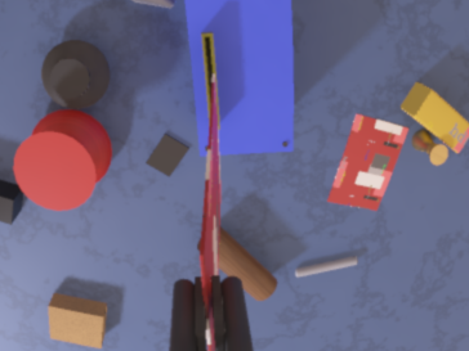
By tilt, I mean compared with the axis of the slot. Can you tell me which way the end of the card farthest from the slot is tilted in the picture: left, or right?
Left

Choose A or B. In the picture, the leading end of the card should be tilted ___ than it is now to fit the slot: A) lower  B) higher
A

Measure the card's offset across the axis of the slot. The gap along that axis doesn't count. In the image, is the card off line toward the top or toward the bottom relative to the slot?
Toward the bottom

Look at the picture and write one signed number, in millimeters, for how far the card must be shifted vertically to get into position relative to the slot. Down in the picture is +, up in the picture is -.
-3 mm
